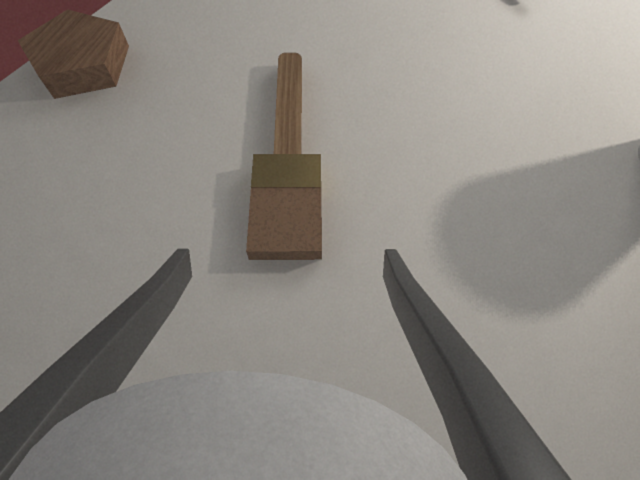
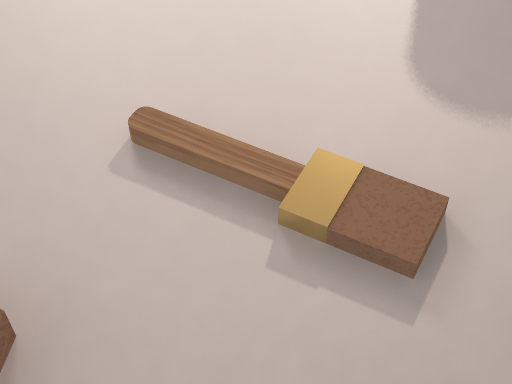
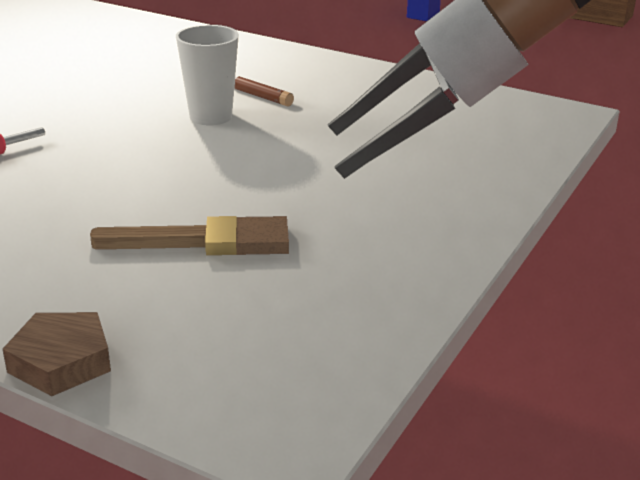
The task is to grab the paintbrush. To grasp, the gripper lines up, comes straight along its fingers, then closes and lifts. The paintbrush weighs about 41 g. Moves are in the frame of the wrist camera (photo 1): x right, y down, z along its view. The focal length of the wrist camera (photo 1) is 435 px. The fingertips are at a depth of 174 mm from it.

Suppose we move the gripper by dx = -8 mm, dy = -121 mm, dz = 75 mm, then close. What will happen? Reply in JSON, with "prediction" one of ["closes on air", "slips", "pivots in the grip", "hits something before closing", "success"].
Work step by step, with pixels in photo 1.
Open fingertips: (214, 45) and (349, 46)
Their height above the table: 73 mm
Way in: clear.
Between the pads: nothing. They close 72 mm to the side of it.
Answer: {"prediction": "closes on air"}
